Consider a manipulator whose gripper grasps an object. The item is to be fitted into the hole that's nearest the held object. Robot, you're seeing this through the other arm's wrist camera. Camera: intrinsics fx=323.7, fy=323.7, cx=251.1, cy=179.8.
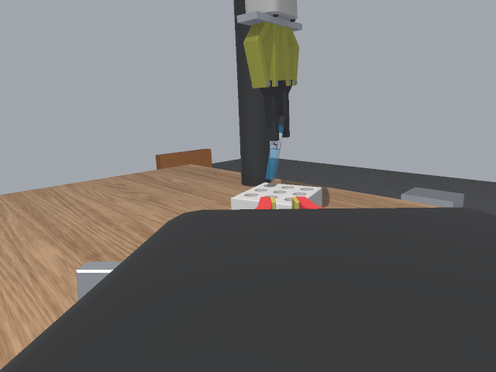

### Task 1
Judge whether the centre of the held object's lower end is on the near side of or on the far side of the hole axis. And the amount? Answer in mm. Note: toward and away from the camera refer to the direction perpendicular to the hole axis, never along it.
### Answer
Hard to tell from this view: probably between 5.0 mm to the near side and 15.0 mm to the far side. A closer look or another angle would help.
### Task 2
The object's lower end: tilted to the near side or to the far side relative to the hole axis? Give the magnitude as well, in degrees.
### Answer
near side, 14°
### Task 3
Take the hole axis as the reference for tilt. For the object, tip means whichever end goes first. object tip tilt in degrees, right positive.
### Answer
-10
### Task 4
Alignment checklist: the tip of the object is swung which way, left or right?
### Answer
left
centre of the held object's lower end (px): (270, 179)
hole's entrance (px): (269, 185)
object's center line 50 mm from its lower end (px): (277, 132)
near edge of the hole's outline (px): (269, 187)
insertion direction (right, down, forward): [0.03, 0.98, 0.21]
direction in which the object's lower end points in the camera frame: [-0.16, 0.99, -0.01]
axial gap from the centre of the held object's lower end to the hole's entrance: 6.5 mm
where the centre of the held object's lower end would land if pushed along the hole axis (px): (270, 185)
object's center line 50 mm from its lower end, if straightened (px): (269, 131)
